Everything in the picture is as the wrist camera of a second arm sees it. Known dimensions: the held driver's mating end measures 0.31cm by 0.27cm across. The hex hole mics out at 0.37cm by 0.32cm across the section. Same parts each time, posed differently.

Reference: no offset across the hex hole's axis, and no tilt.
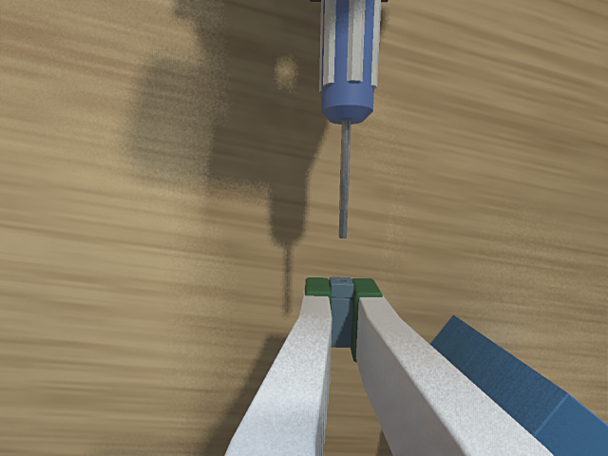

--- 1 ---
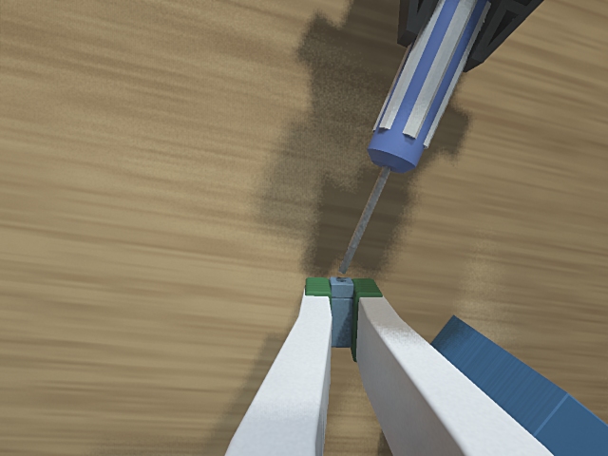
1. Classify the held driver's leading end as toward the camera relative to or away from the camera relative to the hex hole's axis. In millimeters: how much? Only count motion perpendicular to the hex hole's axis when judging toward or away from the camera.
toward, 0.1 mm
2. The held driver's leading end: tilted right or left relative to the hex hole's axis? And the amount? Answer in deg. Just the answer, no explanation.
left, 21 degrees
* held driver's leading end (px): (341, 272)
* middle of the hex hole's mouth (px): (341, 280)
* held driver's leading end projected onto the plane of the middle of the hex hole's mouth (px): (341, 280)
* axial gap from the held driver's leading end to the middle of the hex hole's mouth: 3.1 mm

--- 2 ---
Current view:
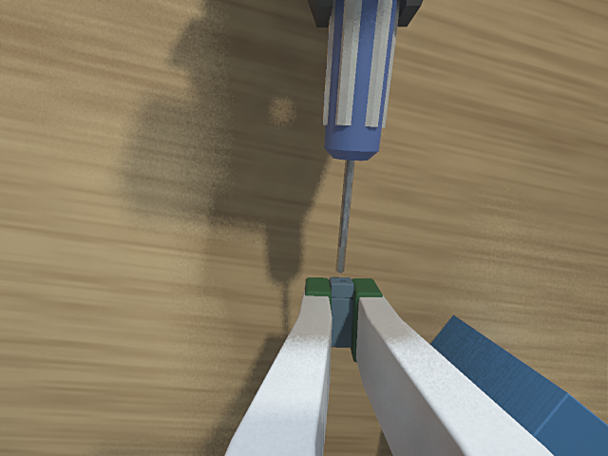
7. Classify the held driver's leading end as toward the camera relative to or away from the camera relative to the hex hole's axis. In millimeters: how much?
away, 0.8 mm
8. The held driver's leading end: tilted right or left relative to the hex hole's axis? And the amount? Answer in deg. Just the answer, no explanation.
left, 3 degrees
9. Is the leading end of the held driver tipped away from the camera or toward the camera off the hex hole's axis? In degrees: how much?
away, 10 degrees
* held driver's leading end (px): (339, 271)
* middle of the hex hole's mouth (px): (341, 280)
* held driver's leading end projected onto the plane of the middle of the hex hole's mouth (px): (339, 279)
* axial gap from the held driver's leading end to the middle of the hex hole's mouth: 3.0 mm

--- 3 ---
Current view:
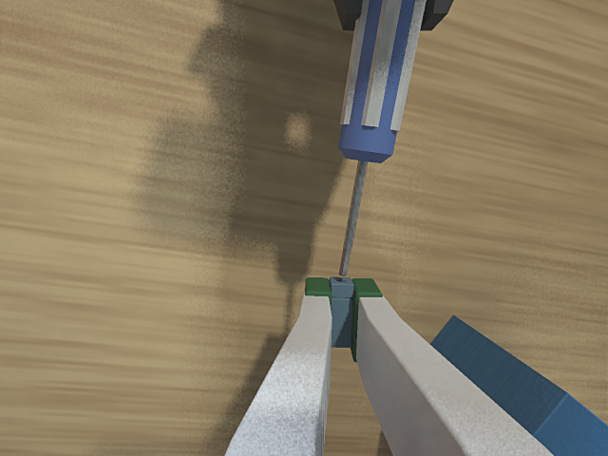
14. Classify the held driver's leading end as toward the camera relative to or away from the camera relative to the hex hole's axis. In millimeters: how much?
toward, 1.5 mm
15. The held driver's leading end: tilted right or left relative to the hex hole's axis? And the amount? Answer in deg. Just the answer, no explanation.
left, 8 degrees
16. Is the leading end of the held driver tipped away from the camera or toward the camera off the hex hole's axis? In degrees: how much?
away, 6 degrees
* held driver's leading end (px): (342, 275)
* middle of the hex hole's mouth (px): (341, 280)
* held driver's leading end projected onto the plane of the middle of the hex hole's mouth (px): (342, 281)
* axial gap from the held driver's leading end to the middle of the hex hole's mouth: 2.4 mm

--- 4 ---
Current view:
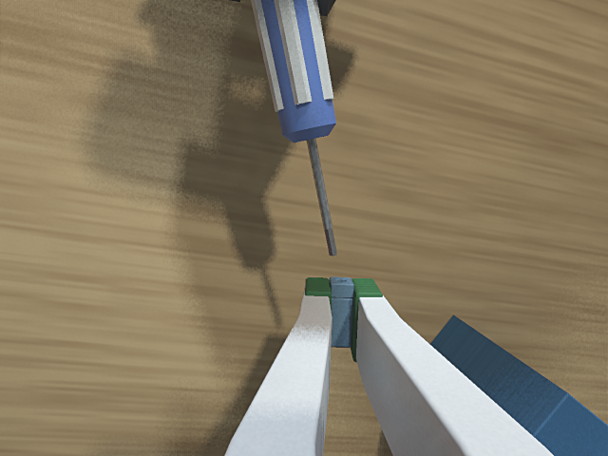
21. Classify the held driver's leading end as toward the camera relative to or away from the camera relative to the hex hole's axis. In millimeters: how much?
toward, 1.5 mm
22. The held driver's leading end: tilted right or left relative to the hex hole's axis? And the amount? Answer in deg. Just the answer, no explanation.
right, 12 degrees
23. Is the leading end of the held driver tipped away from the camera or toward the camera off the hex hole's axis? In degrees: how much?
away, 10 degrees
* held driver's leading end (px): (333, 254)
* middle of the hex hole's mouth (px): (341, 280)
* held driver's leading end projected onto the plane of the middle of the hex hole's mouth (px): (332, 281)
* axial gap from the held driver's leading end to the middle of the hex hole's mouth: 9.7 mm

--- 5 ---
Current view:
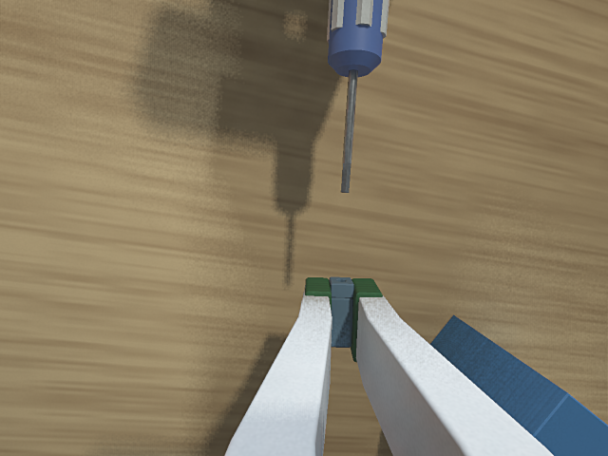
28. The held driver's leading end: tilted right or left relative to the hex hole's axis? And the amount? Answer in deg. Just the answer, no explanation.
left, 2 degrees
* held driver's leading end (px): (344, 192)
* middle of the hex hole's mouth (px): (341, 280)
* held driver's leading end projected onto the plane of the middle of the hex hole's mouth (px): (341, 280)
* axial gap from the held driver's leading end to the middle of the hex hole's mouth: 31.4 mm

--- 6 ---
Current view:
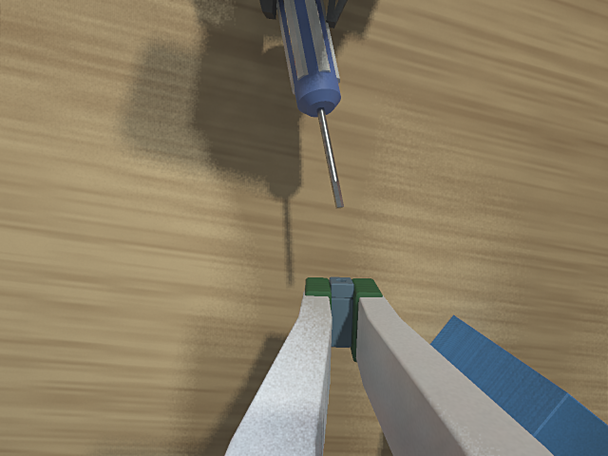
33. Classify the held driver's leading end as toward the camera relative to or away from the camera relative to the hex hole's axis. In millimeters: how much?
away, 6.4 mm
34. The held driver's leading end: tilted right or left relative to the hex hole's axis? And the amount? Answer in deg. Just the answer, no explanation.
right, 13 degrees
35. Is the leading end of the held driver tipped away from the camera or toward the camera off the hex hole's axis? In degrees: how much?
toward, 15 degrees
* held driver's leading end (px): (340, 207)
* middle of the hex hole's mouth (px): (341, 280)
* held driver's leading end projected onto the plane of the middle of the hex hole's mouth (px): (337, 275)
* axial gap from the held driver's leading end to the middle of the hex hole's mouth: 25.8 mm
